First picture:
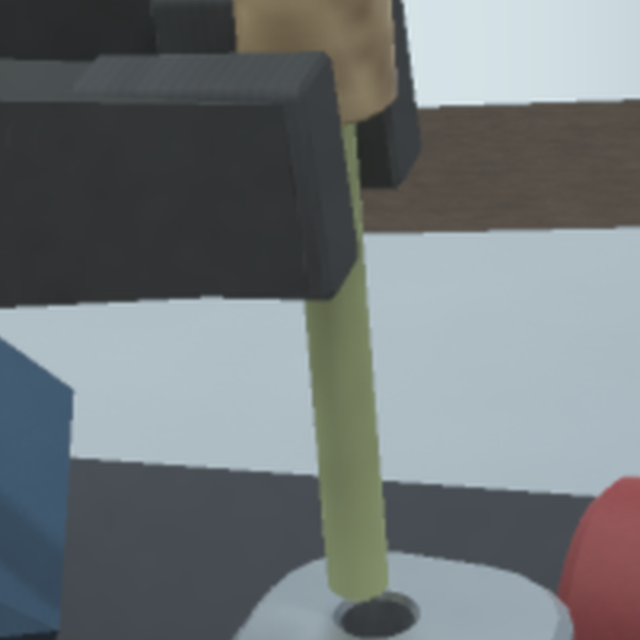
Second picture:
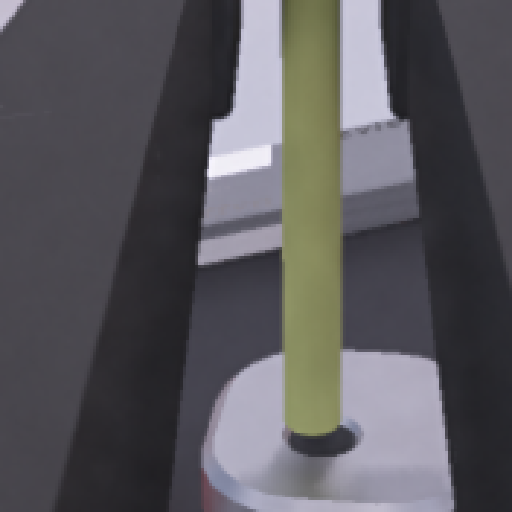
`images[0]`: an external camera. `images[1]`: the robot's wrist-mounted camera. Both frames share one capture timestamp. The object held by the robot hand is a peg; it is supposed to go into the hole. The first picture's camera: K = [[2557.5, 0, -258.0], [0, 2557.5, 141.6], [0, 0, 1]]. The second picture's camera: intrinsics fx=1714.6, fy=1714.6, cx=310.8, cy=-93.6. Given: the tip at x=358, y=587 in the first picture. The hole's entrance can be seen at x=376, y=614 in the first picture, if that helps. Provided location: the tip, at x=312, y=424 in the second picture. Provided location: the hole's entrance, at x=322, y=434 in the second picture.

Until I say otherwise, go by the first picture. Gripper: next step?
Swing the peg's tail end 2 degrees left, pivoting on its tip. Move the peg 1.2 mm right and 1.3 mm to the near side. Then guide it straight in.
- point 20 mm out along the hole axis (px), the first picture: x=351, y=413
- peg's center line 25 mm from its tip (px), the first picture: x=338, y=333
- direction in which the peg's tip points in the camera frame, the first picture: [0.16, 0.91, 0.38]
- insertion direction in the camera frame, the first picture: [0.20, 0.91, 0.36]
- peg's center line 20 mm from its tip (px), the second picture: x=312, y=217
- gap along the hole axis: 2.0 mm
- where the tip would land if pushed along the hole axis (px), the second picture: x=312, y=443
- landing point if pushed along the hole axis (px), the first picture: x=361, y=606
